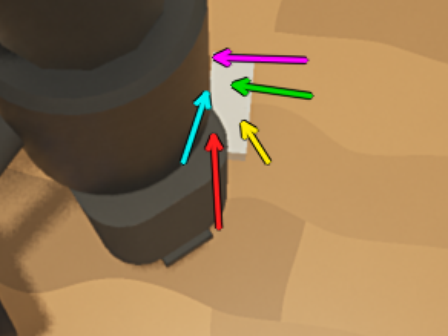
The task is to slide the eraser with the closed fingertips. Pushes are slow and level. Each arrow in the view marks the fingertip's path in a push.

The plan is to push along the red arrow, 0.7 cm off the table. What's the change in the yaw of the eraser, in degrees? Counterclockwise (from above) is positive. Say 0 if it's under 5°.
-9
